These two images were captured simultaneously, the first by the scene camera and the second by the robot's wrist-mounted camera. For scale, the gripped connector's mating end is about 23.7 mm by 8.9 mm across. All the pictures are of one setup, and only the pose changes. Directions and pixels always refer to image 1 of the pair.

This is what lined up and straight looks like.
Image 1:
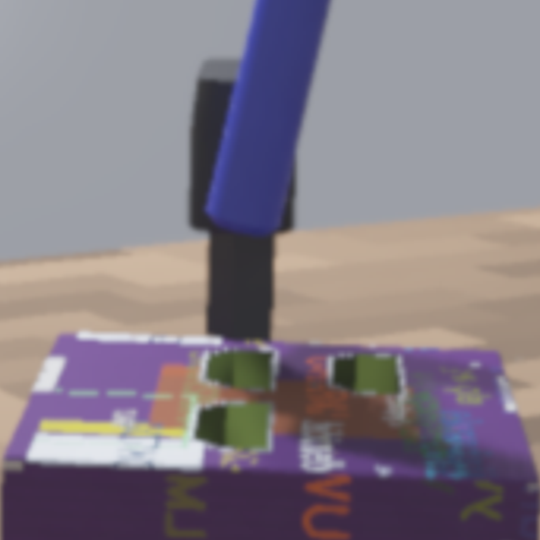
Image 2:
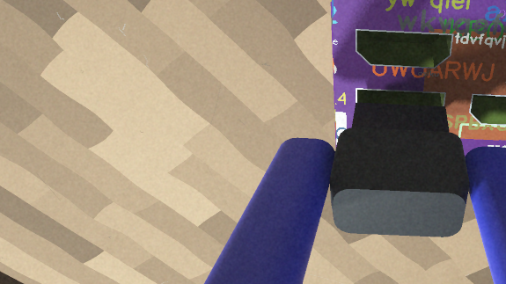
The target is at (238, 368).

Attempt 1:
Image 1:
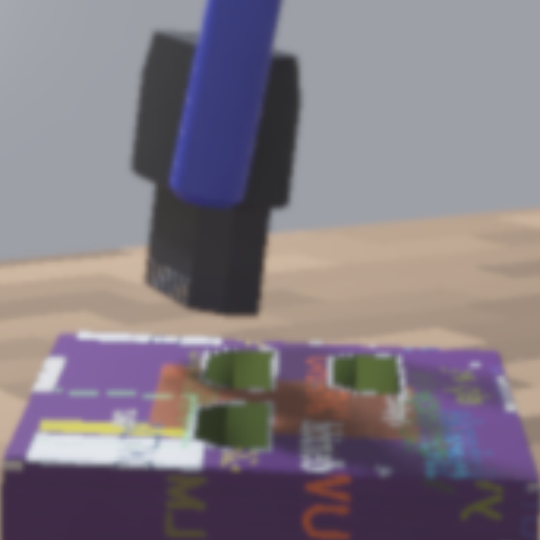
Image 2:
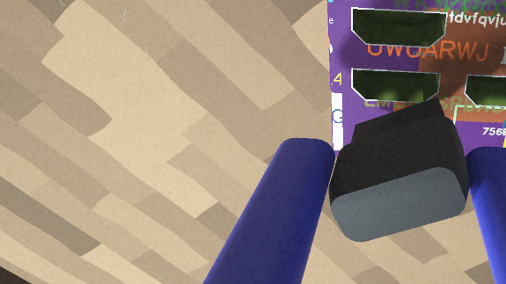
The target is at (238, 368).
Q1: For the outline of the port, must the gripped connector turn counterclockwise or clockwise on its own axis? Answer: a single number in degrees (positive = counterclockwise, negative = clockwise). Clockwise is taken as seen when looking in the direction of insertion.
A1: -24

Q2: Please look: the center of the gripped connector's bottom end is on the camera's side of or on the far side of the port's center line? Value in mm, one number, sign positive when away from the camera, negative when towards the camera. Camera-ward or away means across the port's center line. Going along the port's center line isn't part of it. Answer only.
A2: -2.1
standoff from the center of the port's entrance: 9.9 mm

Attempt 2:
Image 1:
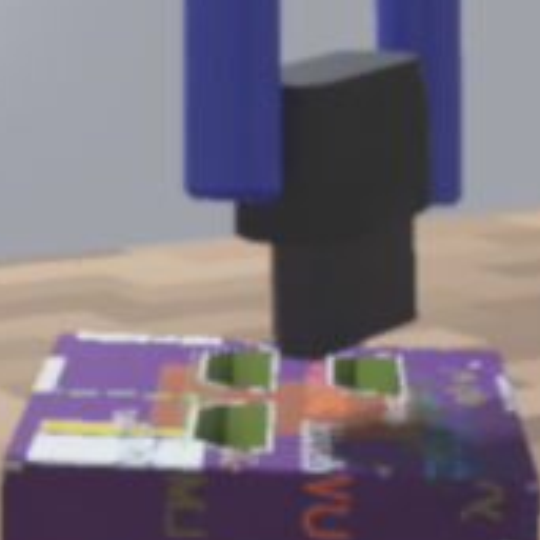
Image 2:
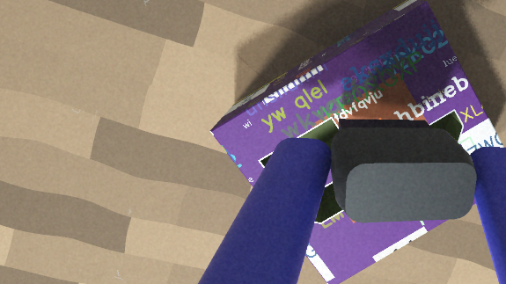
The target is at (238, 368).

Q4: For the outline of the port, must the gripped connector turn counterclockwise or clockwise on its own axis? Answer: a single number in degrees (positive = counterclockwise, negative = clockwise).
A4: 34

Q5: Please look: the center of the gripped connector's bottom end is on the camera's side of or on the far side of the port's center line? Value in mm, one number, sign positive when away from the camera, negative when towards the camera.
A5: -22.6
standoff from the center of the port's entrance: 9.7 mm

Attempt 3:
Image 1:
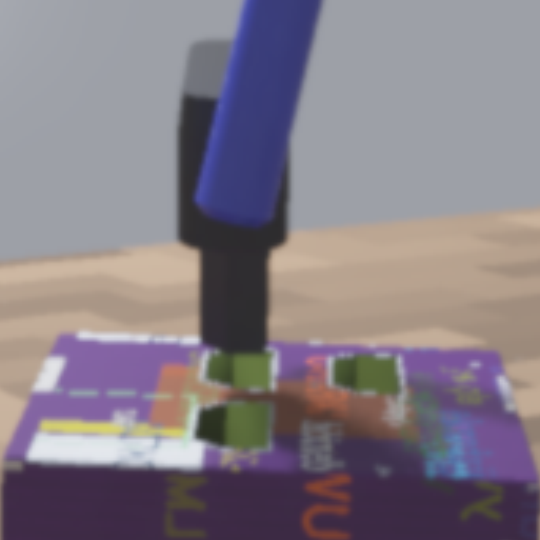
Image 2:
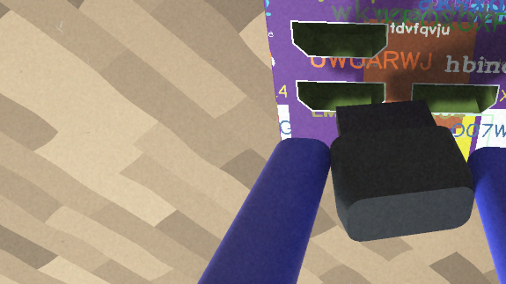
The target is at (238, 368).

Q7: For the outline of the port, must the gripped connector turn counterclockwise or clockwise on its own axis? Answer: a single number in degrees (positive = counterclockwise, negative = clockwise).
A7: 0

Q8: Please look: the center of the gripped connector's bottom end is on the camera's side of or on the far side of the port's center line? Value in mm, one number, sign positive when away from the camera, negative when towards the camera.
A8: -10.8
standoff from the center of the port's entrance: 8.8 mm
